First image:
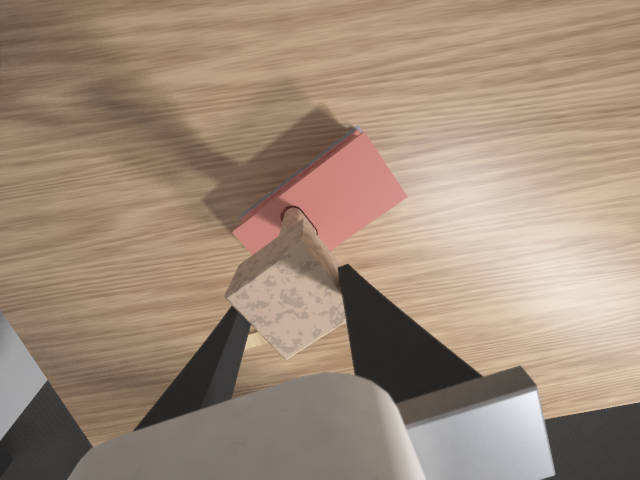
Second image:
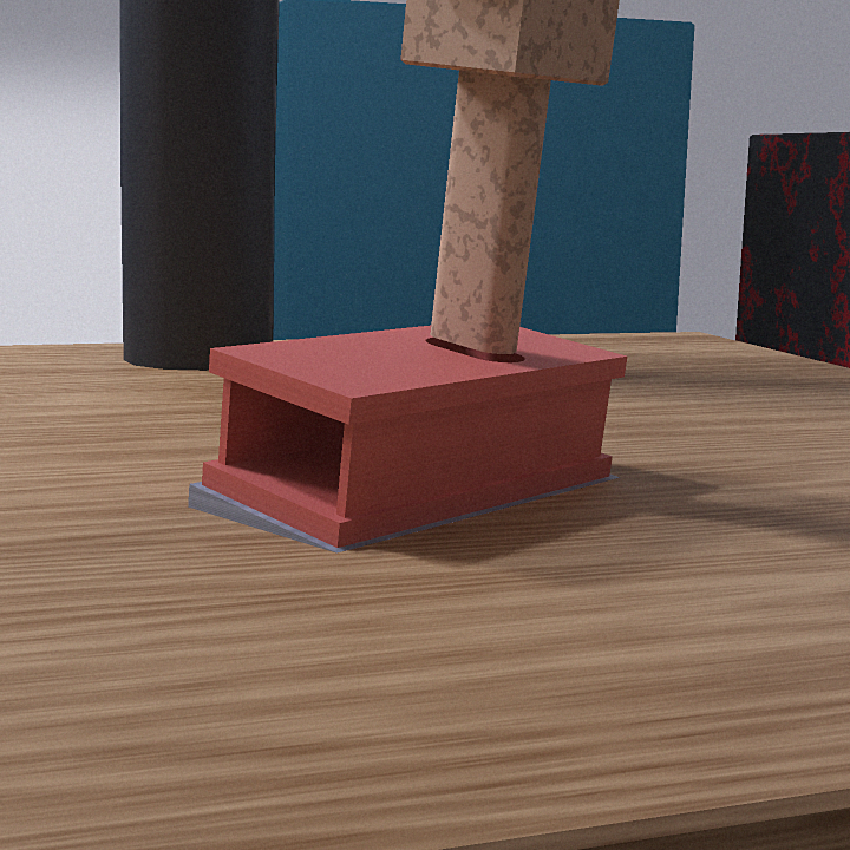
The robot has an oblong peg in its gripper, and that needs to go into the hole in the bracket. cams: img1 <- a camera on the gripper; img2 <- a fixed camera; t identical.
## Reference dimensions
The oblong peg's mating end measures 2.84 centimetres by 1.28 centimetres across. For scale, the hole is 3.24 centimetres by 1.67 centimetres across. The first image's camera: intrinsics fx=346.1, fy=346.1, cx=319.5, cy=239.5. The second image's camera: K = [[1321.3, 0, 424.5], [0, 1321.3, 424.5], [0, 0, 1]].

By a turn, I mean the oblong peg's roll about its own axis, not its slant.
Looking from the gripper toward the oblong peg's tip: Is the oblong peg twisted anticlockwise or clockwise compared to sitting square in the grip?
anticlockwise
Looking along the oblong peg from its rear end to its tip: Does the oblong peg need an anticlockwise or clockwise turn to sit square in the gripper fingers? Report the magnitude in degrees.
clockwise, 16°
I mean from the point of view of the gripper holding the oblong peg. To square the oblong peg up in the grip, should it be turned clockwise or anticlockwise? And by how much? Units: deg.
clockwise, 16°
